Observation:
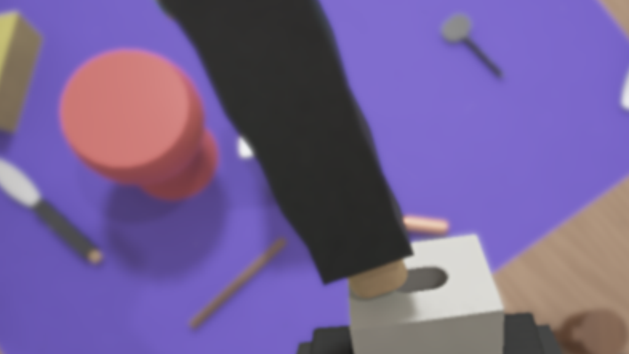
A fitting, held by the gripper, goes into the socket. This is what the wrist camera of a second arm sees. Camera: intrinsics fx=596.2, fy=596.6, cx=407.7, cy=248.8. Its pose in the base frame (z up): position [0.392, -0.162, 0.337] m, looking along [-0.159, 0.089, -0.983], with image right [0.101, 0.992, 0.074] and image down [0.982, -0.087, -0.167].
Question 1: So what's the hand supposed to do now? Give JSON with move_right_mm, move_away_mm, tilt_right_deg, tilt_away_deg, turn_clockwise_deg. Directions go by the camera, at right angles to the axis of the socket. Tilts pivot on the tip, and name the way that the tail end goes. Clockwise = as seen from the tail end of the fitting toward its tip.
{"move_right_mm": 3.9, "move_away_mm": 1.6, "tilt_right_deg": 12, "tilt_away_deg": 8, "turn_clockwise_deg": 3}
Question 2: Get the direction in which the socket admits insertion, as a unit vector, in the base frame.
[0.70, 0.05, -0.71]
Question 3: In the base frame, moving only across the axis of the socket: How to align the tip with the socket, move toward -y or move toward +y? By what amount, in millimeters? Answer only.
+y, 3.9 mm
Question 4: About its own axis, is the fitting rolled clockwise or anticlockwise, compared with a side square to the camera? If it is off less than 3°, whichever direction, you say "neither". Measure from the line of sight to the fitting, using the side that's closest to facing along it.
clockwise
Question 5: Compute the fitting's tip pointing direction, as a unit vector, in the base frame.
[0.58, 0.27, -0.77]
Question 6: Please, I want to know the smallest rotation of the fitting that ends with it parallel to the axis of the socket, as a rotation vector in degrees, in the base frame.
[-9, -7, -9]
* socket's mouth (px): [418, 278]
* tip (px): [380, 280]
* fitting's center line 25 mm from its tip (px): [274, 53]
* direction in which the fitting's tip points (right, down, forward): [0.27, 0.67, 0.69]
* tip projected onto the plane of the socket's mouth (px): [382, 292]
